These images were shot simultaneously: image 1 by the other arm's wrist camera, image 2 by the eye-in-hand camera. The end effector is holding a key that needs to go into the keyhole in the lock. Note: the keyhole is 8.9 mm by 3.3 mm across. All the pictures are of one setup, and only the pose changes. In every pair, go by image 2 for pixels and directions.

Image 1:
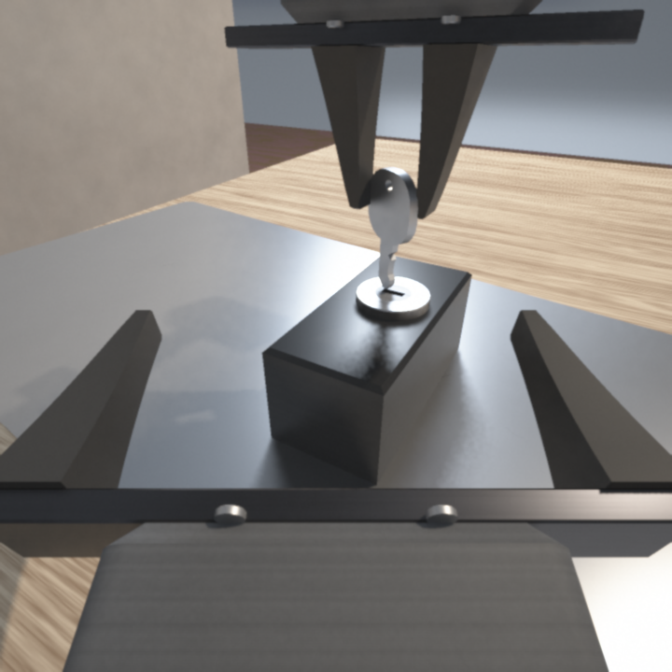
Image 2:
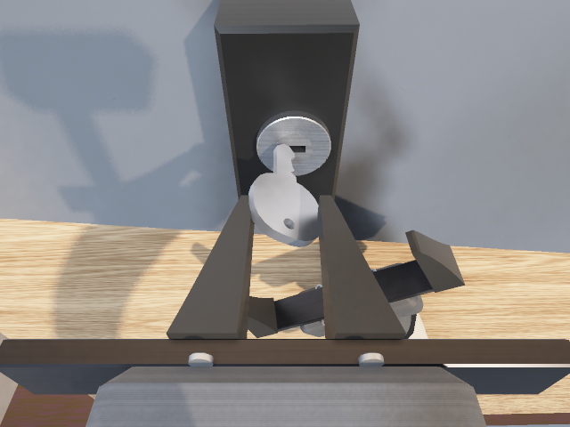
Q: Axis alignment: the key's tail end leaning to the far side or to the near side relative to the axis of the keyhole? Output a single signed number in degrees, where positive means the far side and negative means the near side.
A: 0

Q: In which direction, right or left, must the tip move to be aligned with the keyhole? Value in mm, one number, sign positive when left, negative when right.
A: -3.4

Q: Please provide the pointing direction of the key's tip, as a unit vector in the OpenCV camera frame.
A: [-0.01, -0.75, 0.66]

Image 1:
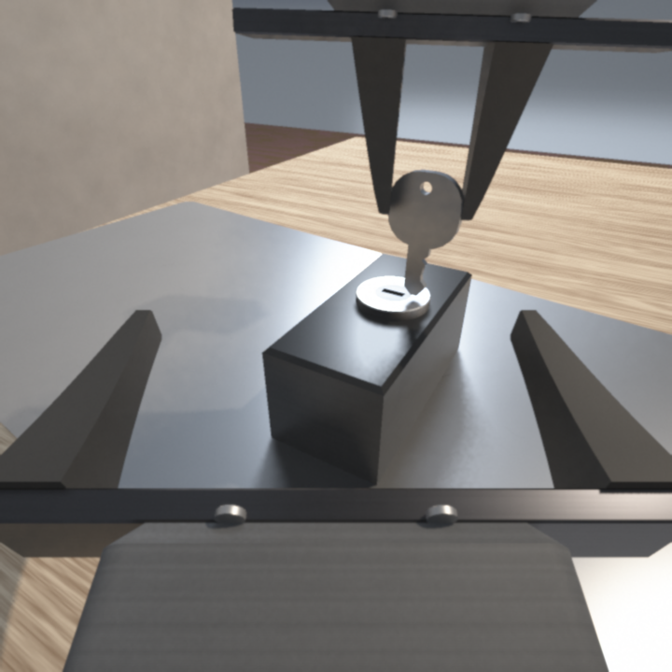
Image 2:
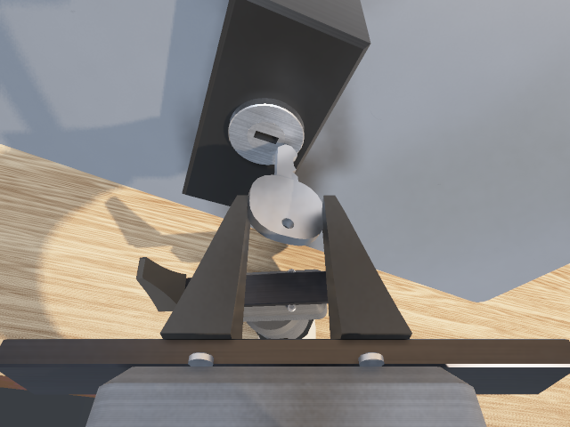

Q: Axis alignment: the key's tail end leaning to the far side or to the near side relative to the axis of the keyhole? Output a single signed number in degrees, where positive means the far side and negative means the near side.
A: -2

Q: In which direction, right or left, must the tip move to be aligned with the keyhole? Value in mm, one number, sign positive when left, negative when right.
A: 8.1

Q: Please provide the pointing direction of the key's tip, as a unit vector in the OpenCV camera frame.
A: [0.01, -0.75, 0.66]
